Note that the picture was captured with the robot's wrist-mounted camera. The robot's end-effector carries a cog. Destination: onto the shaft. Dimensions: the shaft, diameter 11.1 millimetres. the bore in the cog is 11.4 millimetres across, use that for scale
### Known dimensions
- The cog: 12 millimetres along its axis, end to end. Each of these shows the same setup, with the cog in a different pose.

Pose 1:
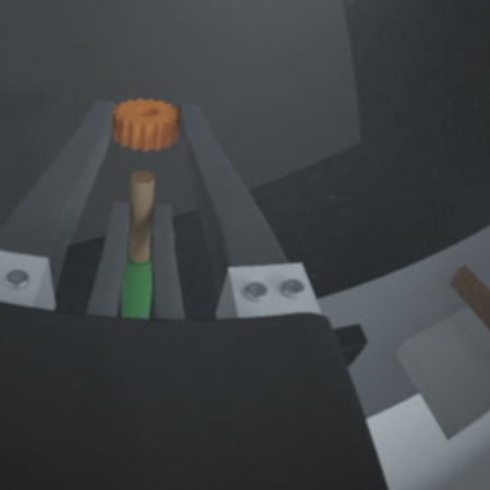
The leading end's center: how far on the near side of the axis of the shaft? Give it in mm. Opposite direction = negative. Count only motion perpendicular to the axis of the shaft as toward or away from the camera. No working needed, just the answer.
0.0

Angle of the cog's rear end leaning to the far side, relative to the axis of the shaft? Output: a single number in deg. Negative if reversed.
0

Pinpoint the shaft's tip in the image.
(143, 176)

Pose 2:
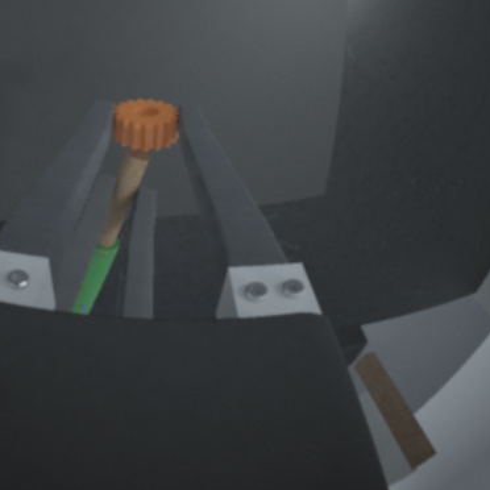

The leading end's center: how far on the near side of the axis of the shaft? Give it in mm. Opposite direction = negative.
-2.1

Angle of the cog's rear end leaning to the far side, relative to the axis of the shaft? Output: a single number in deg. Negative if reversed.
-6

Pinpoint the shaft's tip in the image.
(138, 153)

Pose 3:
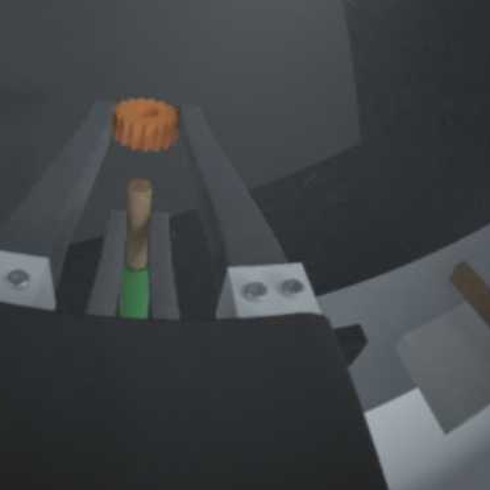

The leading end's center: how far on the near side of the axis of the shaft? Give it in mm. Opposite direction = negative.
-2.4

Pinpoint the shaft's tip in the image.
(140, 185)

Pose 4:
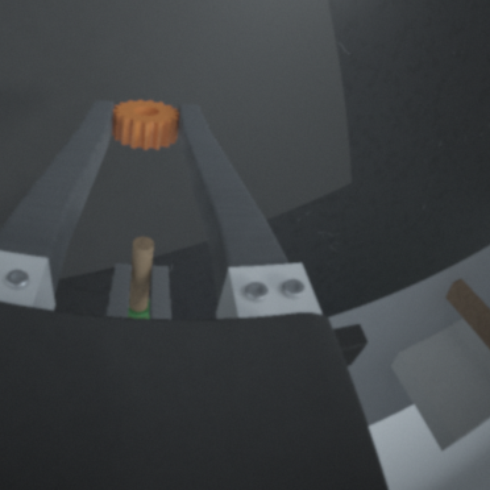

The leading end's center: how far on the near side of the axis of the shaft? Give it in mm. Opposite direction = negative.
0.4

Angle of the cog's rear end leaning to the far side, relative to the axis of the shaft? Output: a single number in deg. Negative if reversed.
2

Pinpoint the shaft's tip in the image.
(143, 243)

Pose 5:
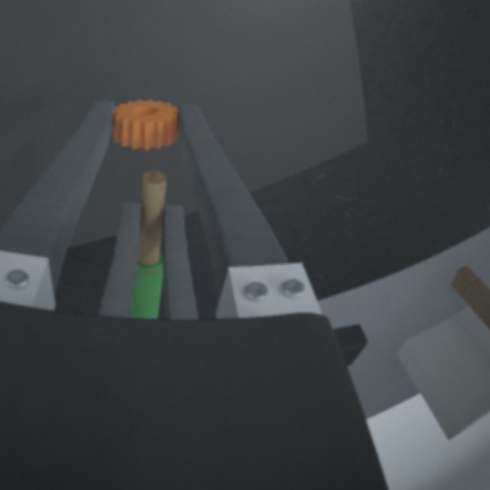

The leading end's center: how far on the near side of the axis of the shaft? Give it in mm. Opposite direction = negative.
-2.3

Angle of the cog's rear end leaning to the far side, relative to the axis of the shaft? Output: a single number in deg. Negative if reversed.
3

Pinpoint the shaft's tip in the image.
(154, 177)

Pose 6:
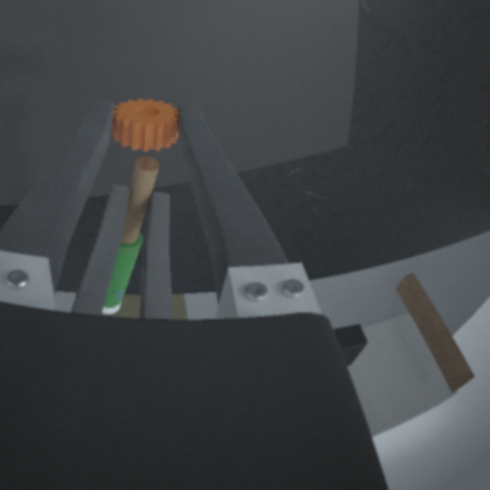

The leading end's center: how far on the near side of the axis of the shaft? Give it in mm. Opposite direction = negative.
-0.6

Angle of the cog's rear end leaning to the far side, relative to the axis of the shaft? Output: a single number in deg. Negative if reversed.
6

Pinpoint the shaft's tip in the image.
(147, 163)

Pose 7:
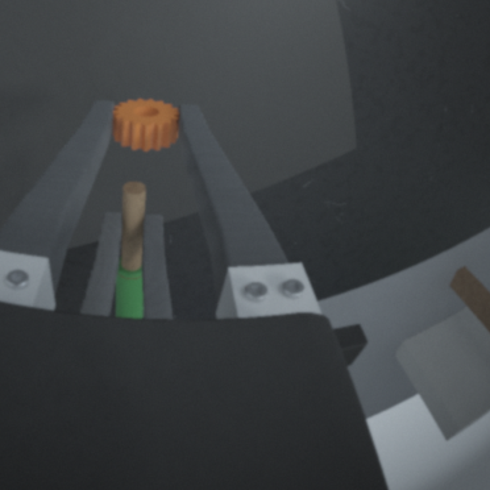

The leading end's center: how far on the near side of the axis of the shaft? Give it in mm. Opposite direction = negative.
0.0

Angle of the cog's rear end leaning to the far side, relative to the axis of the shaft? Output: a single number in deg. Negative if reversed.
0

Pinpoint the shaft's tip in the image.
(134, 187)

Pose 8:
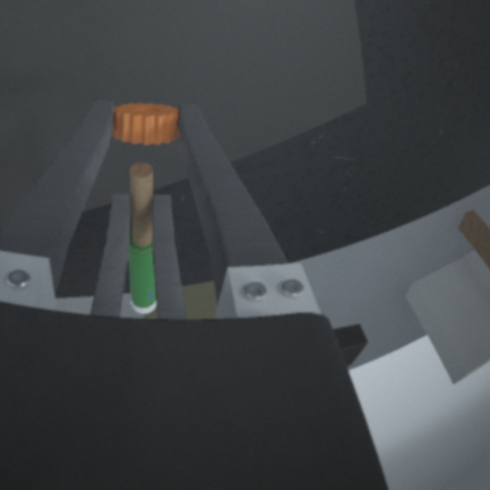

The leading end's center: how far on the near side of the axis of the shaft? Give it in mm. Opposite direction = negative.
1.3

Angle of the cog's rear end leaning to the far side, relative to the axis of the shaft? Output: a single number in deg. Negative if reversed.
21

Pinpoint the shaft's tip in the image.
(141, 170)
